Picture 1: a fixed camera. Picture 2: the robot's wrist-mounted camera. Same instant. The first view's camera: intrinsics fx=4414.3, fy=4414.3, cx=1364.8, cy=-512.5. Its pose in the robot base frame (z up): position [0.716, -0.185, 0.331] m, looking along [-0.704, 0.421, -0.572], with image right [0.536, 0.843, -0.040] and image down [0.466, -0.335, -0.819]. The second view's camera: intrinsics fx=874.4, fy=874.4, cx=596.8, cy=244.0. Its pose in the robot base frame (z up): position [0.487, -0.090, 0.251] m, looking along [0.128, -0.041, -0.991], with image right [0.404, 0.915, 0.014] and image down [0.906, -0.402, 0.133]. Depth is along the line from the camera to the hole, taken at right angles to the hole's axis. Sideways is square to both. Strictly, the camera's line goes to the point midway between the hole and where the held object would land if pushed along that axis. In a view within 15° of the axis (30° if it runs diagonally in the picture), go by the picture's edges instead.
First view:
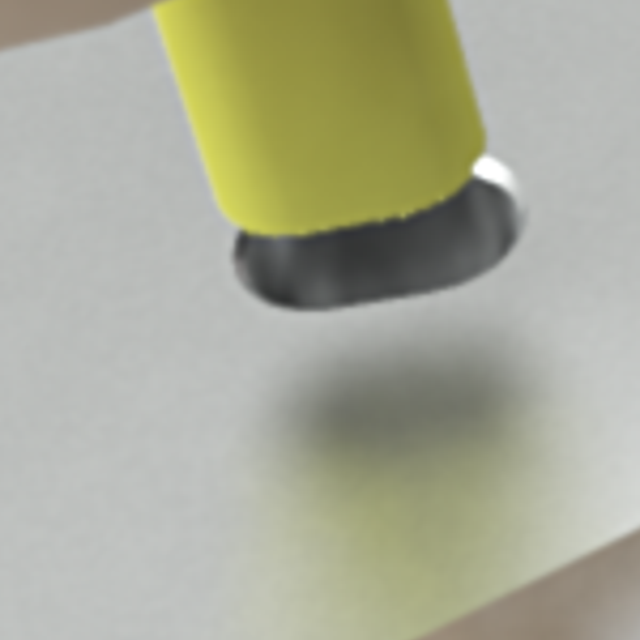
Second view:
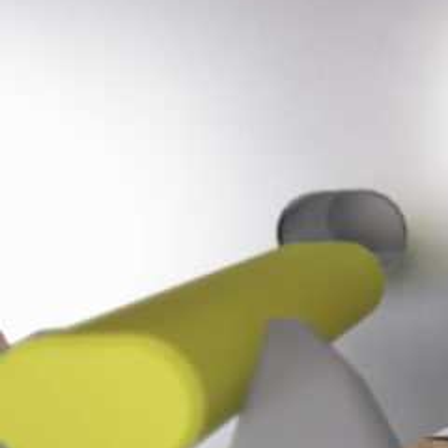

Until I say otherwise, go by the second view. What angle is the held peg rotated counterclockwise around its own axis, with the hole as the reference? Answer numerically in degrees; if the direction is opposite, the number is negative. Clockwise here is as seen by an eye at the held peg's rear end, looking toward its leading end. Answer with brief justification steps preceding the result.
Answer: Across its leading end, its midline runs from x=321, y=247 to x=326, y=315
Matched to the hole, that would run from x=320, y=247 to x=327, y=315
So it's rolled about 1° clockwise
Final answer: -1
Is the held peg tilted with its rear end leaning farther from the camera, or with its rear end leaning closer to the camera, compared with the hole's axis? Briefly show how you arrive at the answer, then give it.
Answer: If it were straight, the held peg would be seen about 19° from end-on
It's seen about 22° from end-on
Its rear end leans 22 - 19 = 3° farther from the camera, so its leading end points closer to the camera
Final answer: farther
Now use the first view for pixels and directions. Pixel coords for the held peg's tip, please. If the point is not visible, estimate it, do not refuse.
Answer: x=354, y=172
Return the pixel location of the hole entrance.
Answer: x=381, y=231
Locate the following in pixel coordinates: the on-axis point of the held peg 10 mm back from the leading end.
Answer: x=321, y=63
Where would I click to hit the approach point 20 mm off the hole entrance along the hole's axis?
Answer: x=330, y=15
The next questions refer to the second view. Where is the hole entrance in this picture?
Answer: x=341, y=234
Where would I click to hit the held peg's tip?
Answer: x=324, y=281
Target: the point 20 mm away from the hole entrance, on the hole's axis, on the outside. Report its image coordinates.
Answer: x=300, y=252
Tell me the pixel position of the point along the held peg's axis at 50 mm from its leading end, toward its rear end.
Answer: x=128, y=386
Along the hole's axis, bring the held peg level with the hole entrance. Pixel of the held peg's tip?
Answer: x=344, y=269
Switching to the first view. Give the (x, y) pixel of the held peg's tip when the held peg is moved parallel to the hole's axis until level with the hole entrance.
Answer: x=381, y=287
